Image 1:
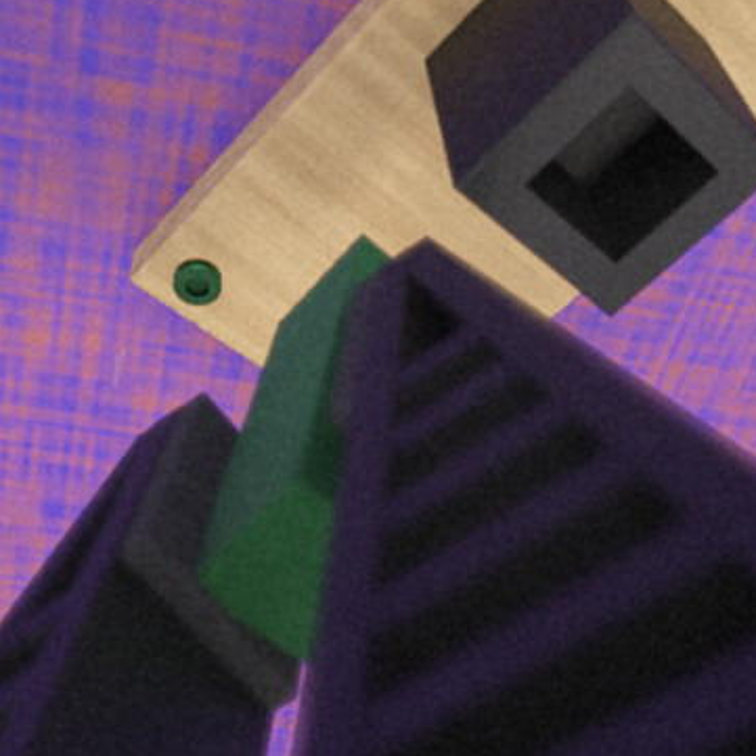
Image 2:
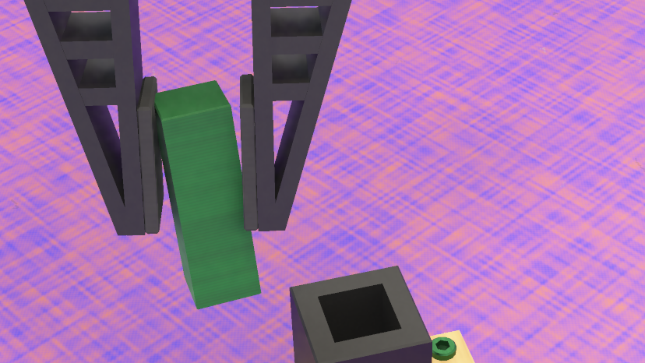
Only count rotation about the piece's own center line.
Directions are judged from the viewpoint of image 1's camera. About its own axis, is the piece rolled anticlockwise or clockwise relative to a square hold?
Anticlockwise
